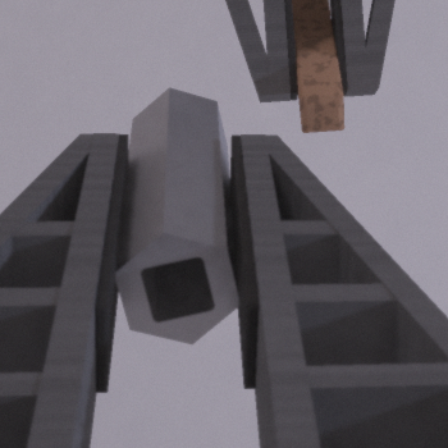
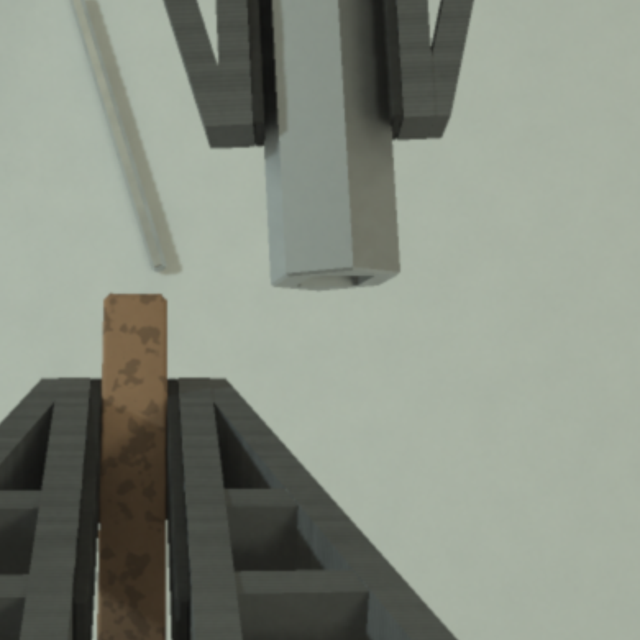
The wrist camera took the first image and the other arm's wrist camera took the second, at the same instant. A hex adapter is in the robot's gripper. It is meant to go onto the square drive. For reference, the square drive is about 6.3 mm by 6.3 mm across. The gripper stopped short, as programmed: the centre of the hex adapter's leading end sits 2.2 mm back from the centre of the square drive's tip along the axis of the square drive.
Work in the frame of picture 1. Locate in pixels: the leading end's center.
(180, 131)
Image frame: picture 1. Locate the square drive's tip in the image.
(323, 117)
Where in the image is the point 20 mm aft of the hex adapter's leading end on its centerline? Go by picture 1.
(179, 191)
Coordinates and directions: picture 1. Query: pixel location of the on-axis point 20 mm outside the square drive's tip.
(334, 204)
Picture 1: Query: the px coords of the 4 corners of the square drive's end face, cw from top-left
(304, 103), (340, 101), (341, 130), (305, 133)
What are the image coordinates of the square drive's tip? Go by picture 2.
(135, 301)
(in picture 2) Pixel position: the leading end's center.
(335, 281)
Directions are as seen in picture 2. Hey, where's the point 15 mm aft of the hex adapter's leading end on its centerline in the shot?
(327, 140)
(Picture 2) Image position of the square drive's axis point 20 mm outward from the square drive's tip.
(137, 127)
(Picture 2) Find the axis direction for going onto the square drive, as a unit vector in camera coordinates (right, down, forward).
[0.04, 0.93, -0.38]
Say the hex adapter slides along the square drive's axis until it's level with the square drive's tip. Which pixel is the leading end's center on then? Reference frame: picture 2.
(335, 300)
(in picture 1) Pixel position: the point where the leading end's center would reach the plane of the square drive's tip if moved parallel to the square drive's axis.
(180, 122)
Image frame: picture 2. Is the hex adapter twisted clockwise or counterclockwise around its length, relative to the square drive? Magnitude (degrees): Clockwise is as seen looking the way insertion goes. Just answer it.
7 degrees counterclockwise
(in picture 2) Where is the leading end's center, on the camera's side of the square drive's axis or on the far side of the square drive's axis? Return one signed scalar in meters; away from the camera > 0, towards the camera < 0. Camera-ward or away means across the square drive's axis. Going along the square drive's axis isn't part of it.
0.0007
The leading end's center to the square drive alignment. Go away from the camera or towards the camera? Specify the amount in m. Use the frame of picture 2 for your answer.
0.0007 m towards
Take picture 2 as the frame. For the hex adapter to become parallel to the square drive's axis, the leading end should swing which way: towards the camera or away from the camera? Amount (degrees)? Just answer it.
13 degrees towards
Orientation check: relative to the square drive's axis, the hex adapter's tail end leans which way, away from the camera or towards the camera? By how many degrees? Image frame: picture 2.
13 degrees towards
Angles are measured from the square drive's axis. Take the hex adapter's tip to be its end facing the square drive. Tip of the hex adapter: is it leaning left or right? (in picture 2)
Right.
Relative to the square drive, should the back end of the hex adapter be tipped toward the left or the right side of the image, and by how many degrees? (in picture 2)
Toward the right side, 2 degrees
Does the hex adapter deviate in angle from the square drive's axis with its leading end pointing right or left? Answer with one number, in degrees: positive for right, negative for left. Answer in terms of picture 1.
-2
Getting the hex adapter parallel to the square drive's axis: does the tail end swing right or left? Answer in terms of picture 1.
Left
